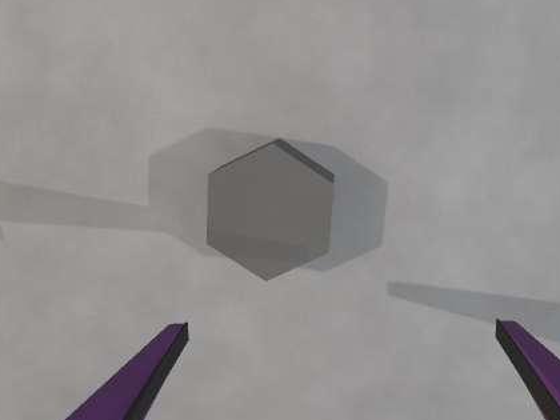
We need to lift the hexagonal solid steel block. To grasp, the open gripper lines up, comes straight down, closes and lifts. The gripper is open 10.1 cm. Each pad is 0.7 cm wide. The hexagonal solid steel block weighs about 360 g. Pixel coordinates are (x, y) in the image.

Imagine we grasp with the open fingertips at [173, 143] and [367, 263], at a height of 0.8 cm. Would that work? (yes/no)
yes
